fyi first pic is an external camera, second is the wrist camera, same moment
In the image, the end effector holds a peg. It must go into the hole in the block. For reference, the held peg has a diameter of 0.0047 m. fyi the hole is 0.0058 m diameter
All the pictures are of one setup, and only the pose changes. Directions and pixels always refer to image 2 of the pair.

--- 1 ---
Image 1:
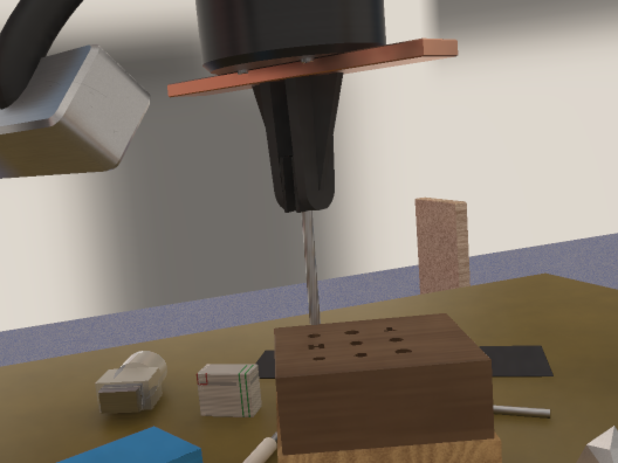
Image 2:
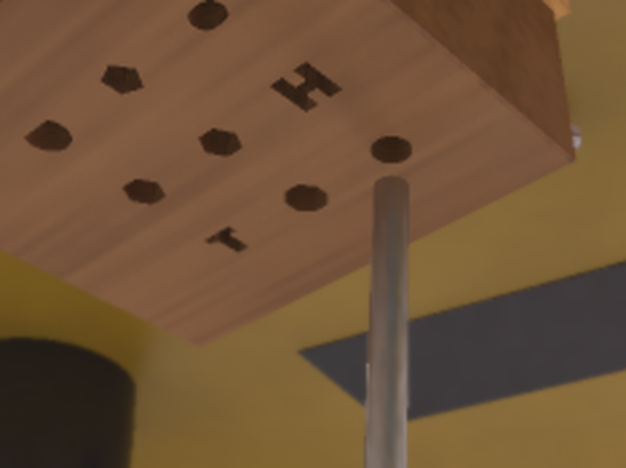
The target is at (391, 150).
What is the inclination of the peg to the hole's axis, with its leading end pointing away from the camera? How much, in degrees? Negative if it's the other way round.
0

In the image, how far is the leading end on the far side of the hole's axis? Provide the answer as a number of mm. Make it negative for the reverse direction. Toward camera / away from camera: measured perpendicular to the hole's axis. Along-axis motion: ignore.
2

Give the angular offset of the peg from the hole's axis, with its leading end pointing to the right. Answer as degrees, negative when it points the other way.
1

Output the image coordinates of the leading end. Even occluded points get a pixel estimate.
(391, 186)

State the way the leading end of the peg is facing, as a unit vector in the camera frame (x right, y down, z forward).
[0.02, -0.76, 0.65]

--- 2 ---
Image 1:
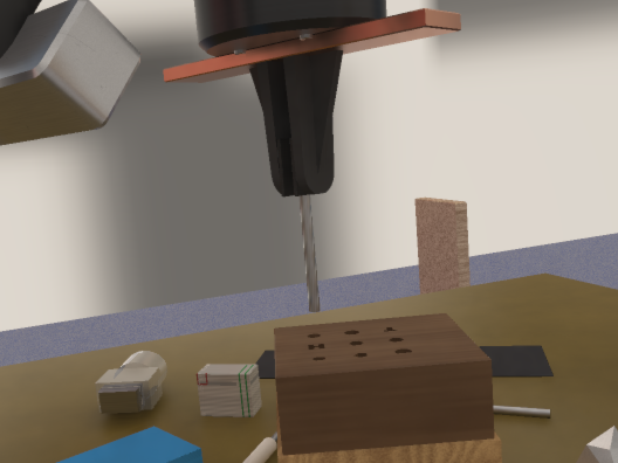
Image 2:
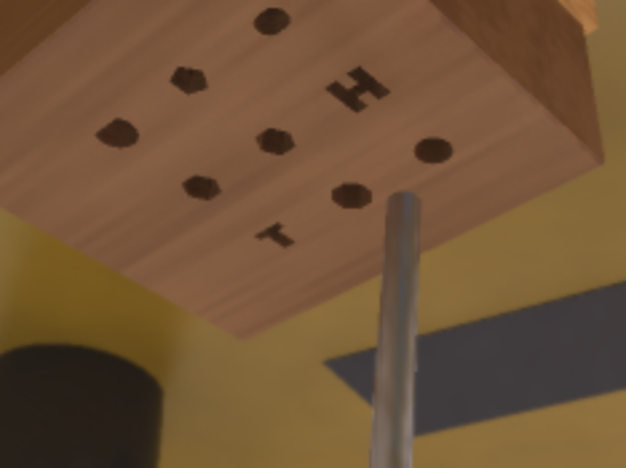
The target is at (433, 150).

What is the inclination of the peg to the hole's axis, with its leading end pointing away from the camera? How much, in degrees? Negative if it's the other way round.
3

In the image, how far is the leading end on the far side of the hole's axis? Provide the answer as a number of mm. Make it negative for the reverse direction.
-3

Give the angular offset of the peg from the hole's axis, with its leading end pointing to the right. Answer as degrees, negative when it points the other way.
2

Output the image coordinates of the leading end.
(404, 202)

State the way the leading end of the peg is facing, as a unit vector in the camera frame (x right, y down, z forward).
[0.05, -0.71, 0.70]

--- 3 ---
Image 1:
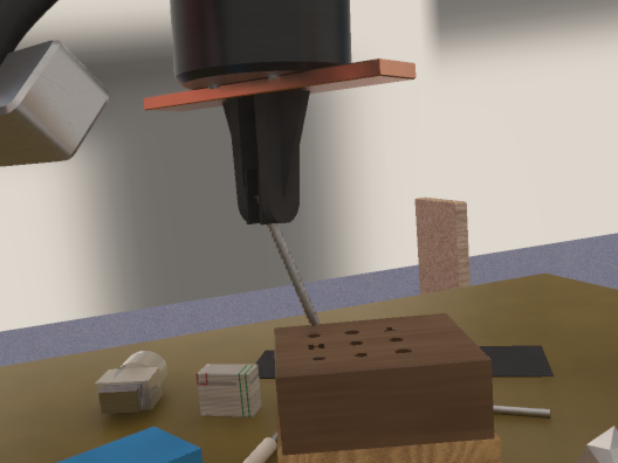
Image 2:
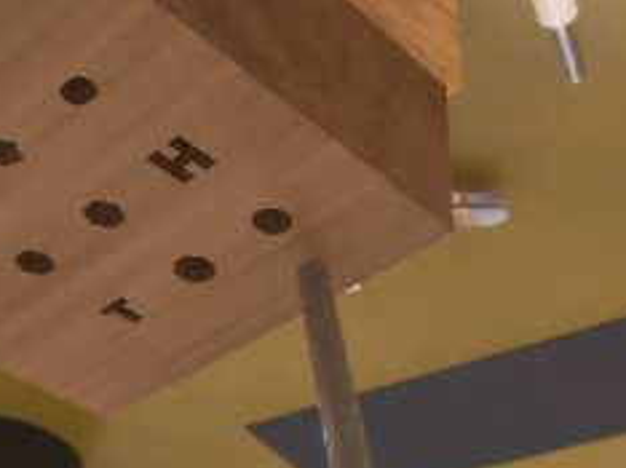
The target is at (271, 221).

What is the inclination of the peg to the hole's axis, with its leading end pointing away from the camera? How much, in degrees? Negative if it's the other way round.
16

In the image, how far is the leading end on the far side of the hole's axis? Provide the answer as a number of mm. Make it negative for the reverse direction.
7

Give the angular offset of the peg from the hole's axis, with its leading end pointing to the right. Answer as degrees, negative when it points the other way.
-9

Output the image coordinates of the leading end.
(312, 272)

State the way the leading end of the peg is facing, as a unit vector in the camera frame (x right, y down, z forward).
[-0.18, -0.50, 0.85]
